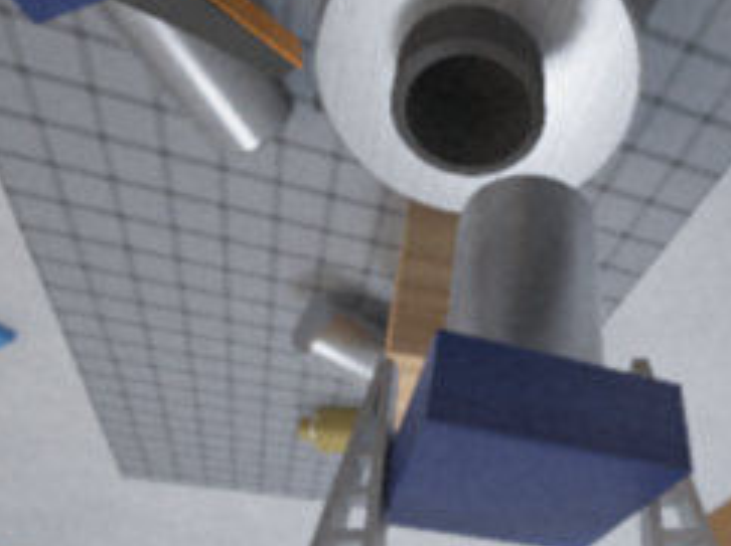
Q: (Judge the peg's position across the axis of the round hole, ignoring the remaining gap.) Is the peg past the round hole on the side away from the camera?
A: Yes
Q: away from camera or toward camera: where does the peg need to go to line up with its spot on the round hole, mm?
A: toward camera, 6.1 mm
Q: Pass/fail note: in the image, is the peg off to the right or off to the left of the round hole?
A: Off to the right
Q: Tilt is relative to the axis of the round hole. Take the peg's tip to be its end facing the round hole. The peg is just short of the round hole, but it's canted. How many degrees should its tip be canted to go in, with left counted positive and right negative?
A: +2°
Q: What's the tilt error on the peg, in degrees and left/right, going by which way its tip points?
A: 2° right
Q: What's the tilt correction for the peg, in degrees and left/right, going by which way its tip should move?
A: 2° left
